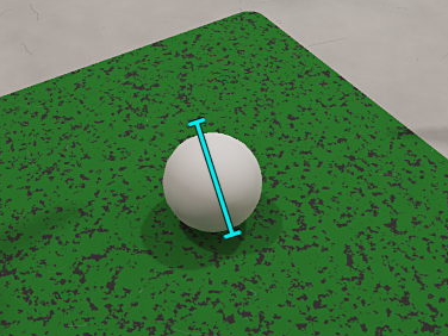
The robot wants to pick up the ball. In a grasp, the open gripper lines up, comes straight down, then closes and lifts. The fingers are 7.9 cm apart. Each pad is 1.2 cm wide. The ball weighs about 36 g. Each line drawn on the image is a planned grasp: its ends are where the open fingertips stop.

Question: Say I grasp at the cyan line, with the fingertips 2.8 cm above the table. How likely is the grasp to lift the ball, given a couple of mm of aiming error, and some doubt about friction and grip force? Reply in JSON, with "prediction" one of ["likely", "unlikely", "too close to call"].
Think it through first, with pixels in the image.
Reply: Open fingertips: [196, 122] and [232, 234]
Way in: clear.
The fingers overlap it by 2.0 cm from their tips.
Width at the pads: 4.7 cm
Once gripped, the pads press on it about 10° from head-on.
Weight: about 36 g
Center of mass: [212, 182], 0.1 cm horizontally from the middle of where it's gripped
The pads can hold that.
Answer: {"prediction": "likely"}
